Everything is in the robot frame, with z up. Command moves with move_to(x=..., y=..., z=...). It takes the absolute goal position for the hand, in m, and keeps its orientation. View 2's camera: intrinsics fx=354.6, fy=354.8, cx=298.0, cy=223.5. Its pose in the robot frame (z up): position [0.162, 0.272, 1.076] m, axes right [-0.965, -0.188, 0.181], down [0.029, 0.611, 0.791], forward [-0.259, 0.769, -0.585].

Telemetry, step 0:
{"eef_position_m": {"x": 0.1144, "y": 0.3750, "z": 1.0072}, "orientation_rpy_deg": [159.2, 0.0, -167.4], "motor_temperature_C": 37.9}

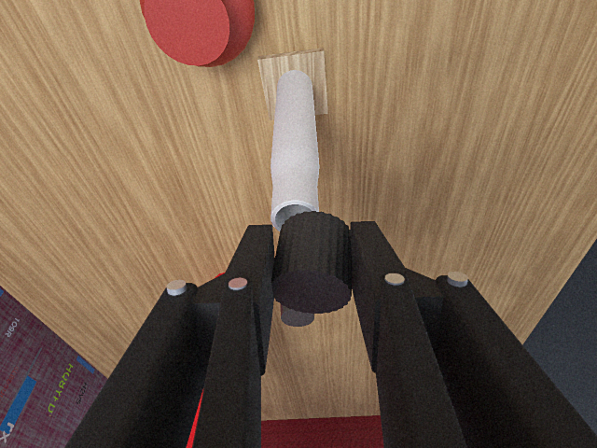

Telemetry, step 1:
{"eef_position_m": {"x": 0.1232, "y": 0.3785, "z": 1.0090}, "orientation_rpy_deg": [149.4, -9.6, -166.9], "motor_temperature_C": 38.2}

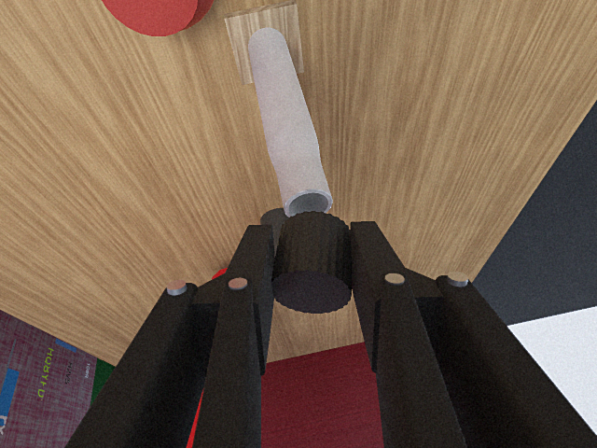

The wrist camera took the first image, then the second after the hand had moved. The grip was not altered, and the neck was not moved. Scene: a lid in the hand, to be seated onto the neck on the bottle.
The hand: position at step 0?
{"x": 0.1144, "y": 0.3750, "z": 1.0072}

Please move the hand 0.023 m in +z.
move_to(x=0.1232, y=0.3785, z=1.0320)
